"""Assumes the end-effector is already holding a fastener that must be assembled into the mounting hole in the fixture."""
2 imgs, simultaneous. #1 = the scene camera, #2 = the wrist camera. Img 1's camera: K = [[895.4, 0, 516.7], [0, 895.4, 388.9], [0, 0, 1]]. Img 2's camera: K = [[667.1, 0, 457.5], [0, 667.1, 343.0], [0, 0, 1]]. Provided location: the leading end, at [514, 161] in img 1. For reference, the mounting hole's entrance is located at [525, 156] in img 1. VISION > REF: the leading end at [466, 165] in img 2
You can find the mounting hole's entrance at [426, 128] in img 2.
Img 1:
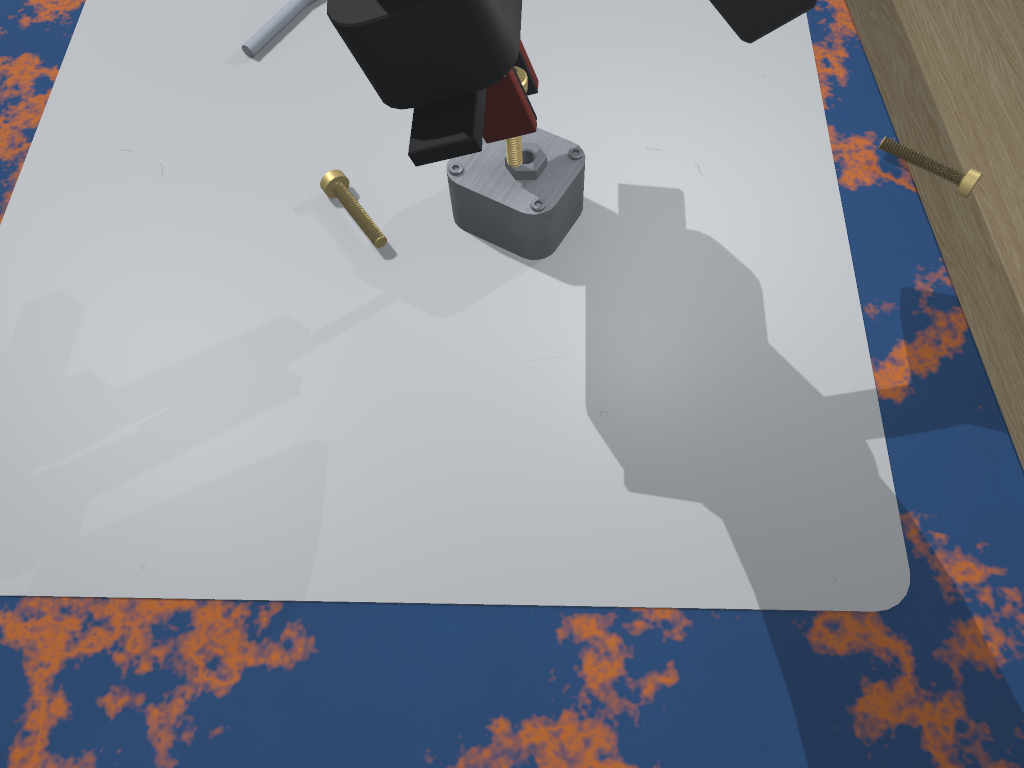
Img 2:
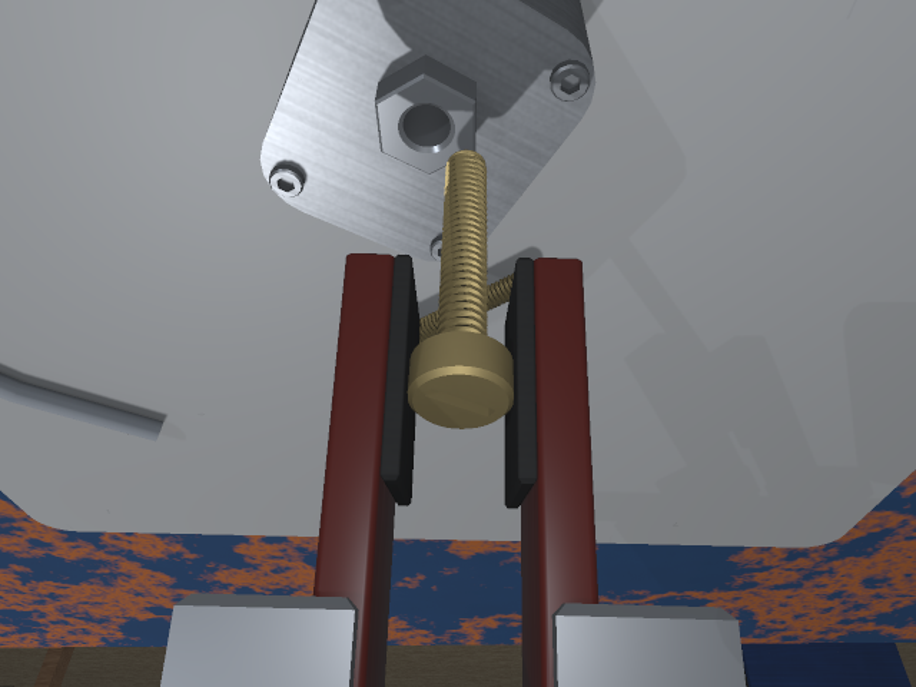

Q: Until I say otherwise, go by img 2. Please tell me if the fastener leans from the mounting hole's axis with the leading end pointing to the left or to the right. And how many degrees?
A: 0.0°

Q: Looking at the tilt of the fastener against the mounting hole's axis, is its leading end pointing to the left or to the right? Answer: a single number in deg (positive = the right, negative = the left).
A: 0.0

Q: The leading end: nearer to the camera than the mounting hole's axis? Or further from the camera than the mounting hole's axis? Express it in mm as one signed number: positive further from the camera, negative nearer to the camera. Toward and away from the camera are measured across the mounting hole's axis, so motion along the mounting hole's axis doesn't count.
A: 3.6

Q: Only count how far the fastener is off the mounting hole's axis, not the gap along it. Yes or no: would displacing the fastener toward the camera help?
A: Yes

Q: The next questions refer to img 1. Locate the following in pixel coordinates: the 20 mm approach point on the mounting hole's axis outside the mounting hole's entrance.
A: [524, 117]

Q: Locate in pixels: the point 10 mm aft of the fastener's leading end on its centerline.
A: [513, 142]

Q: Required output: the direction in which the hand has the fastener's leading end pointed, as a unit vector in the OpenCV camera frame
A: [0.03, 0.48, 0.88]

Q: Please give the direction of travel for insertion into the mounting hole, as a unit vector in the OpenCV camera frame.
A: [0.03, 0.48, 0.88]

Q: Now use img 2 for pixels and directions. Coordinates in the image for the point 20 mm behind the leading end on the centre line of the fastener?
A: [464, 261]

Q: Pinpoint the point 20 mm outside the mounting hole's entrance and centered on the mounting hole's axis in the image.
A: [418, 220]

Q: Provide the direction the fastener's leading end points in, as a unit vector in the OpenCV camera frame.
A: [0.02, -0.77, 0.63]

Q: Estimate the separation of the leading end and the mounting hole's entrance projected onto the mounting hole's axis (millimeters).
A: 3.2

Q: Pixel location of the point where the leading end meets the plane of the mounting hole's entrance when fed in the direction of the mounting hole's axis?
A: [466, 153]

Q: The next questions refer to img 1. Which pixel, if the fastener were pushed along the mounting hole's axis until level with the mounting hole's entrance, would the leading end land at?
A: [515, 167]
